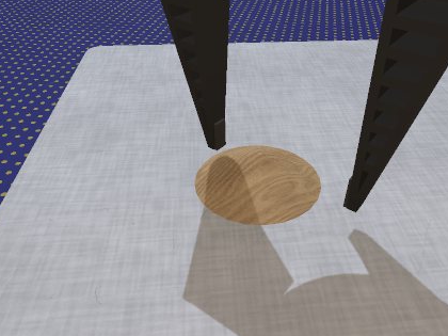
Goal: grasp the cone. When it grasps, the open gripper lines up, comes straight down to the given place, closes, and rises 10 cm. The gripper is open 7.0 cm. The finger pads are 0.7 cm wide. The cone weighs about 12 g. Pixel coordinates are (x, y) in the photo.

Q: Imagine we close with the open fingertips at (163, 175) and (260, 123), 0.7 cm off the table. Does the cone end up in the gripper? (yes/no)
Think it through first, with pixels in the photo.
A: Way in: clear.
Between the pads: nothing. They close 0.4 cm short of it.
Answer: no
